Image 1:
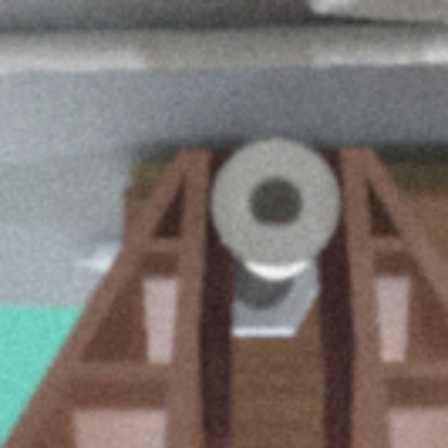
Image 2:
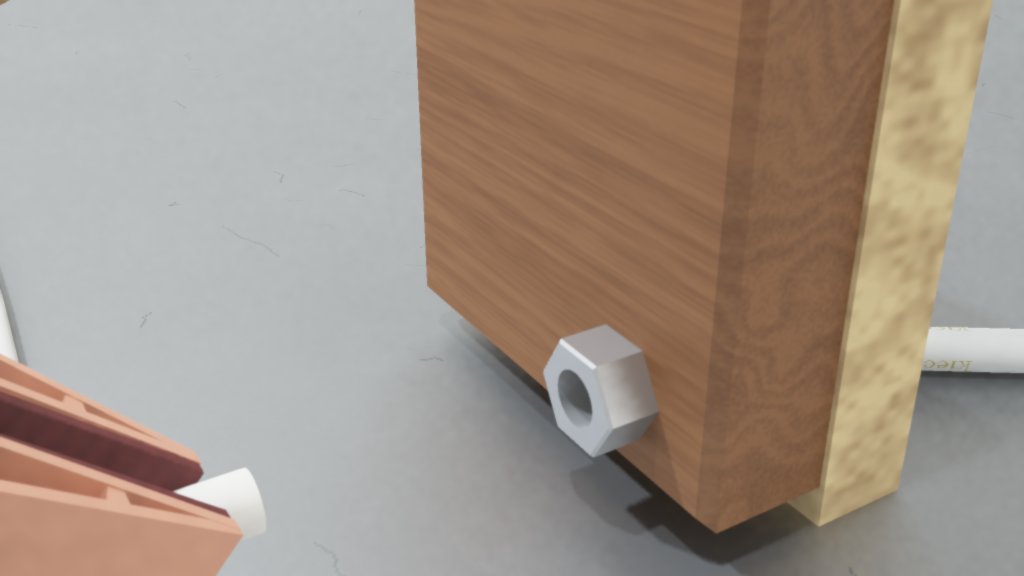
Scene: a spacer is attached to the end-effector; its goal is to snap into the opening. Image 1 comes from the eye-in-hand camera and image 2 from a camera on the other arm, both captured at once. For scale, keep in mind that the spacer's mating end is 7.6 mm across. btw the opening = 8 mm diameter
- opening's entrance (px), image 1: [260, 277]
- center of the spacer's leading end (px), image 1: [276, 238]
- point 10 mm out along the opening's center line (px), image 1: [260, 270]
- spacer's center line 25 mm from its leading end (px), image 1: [275, 203]
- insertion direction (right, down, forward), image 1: [0.02, 0.13, 0.99]
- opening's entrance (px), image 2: [574, 399]
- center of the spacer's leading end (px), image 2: [253, 500]
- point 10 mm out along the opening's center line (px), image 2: [508, 422]
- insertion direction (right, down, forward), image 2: [0.86, -0.24, 0.45]
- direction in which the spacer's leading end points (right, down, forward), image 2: [0.86, -0.24, 0.45]
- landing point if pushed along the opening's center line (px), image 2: [566, 392]
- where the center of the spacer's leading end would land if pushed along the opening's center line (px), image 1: [276, 277]
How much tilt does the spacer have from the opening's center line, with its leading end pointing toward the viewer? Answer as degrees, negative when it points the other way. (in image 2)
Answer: 0.0
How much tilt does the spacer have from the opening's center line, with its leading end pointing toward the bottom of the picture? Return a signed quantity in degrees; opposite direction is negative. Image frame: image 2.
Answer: 0.0
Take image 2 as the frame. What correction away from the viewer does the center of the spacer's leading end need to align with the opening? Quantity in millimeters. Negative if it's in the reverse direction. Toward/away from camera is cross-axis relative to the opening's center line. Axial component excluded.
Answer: -1.5
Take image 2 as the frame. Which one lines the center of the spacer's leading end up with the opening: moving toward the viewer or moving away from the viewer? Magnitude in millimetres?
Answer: toward, 1.5 mm
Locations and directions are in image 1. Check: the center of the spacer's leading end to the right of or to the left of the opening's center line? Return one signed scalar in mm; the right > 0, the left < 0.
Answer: 1.9
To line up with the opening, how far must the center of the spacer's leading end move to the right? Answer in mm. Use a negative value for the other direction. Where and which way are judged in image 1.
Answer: -1.9
